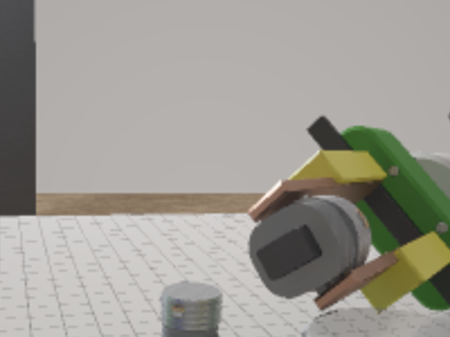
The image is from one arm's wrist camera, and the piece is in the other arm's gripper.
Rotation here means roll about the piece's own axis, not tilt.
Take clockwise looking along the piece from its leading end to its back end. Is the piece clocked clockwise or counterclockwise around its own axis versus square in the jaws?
clockwise

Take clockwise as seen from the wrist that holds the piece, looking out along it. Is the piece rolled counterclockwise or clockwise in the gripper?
counterclockwise

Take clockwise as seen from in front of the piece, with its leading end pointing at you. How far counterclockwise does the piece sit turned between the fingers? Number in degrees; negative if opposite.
-10

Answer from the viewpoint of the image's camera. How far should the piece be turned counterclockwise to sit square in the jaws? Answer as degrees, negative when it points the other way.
10

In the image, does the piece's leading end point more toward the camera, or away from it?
toward
